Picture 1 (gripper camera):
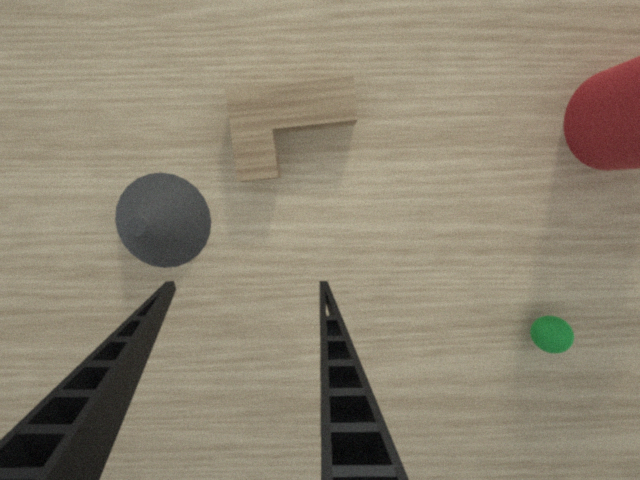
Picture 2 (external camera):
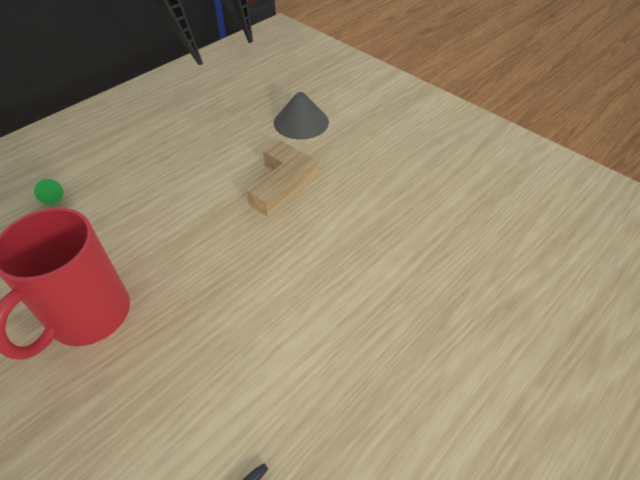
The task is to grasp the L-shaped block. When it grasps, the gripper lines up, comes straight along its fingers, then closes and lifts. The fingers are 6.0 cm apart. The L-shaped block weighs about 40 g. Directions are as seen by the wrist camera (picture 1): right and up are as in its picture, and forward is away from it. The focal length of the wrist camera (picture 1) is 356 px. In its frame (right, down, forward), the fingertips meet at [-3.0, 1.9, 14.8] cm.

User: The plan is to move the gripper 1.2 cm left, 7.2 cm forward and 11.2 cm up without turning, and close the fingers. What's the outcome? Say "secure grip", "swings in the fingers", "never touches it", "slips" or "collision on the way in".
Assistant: never touches it

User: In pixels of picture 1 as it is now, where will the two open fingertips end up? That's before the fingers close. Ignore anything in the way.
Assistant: [202, 88] and [299, 88]

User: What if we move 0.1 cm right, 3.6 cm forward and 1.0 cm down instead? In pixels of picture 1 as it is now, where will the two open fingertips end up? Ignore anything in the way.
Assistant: [205, 295] and [321, 294]

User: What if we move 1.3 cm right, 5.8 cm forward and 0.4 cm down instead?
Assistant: [238, 279] and [342, 279]

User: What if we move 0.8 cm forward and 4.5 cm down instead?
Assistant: [182, 385] and [319, 385]

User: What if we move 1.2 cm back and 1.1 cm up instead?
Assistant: [162, 260] and [319, 260]
